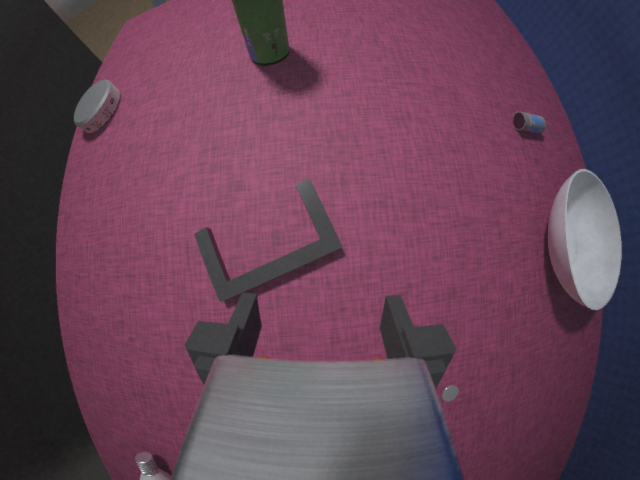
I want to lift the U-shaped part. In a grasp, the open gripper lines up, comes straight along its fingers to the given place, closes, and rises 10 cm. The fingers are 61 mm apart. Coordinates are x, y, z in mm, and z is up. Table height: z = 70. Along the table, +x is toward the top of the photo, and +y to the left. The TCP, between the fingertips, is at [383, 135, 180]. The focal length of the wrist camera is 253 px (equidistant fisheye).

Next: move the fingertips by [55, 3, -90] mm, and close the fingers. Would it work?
No.

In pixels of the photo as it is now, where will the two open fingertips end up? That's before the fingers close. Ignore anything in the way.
[282, 228] and [353, 229]

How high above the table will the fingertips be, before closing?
20 mm
